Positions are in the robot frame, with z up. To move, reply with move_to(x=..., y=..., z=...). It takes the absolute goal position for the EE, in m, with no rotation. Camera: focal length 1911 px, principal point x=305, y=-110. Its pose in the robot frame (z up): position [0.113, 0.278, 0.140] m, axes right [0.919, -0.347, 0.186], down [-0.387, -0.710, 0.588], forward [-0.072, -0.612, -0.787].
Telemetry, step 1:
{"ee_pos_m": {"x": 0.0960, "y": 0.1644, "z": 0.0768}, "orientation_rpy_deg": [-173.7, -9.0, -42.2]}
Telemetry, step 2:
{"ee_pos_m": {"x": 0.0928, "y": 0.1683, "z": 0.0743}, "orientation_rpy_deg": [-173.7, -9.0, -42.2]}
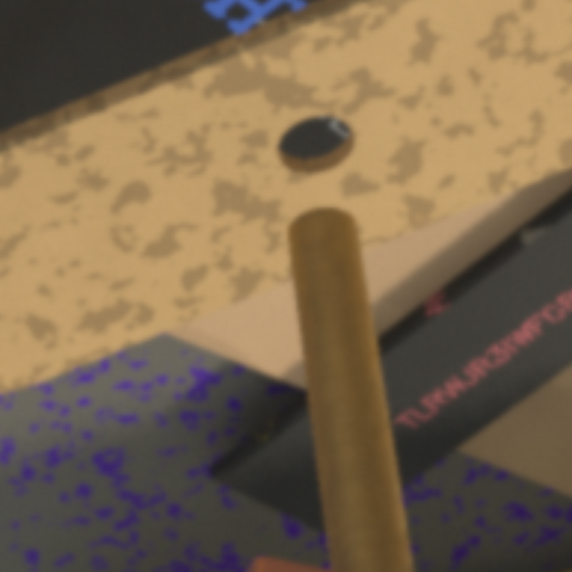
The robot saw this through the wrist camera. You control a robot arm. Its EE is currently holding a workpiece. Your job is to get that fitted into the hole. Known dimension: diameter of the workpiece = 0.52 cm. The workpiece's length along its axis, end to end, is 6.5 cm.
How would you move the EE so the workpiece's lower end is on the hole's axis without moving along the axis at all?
move_to(x=0.0932, y=0.1638, z=0.0743)

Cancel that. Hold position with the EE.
move_to(x=0.0928, y=0.1683, z=0.0743)
